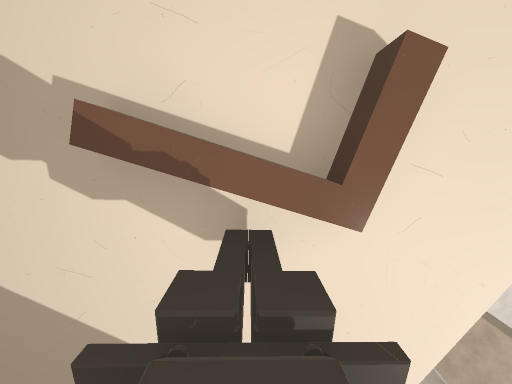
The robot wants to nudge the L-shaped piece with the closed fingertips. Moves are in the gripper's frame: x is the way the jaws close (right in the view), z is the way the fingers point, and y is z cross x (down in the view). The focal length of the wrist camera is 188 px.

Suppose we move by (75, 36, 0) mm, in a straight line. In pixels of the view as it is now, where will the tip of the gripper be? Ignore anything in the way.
(354, 294)

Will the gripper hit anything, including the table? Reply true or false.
false
